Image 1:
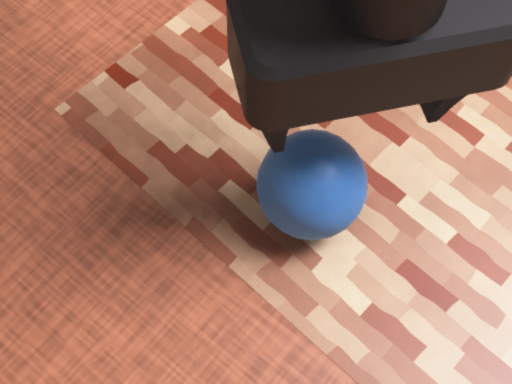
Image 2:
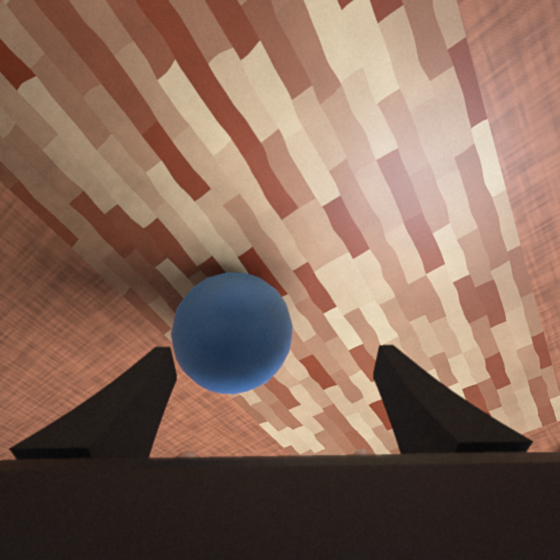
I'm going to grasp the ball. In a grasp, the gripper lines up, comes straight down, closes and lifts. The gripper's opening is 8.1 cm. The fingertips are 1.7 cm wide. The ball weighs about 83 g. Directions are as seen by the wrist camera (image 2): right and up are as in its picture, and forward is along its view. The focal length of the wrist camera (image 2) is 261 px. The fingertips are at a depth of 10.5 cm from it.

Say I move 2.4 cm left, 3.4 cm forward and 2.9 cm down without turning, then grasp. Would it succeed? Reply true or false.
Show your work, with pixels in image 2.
Open fingertips: [155, 395] and [307, 394]
Their height above the table: 5.1 cm
Way in: clear.
The fingers overlap it by 0.7 cm from their tips.
They meet a corner or a slope.
That's too steep for friction to hold.
Answer: false
